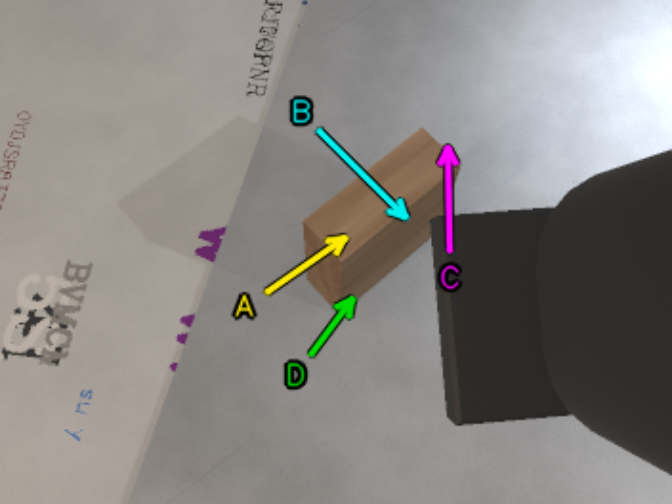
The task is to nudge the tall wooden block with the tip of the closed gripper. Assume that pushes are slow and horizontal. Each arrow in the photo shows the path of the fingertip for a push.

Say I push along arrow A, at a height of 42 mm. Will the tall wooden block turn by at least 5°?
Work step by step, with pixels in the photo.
The push goes from [267, 291] to [344, 238].
In the photo, it goes mostly right.
The center of mass is at [378, 225]. Projected to the push's height, it's at [380, 213].
The push's line passes through the center of mass.
Pushing right, through the center of mass, slides it with almost no turn.
Answer: No.
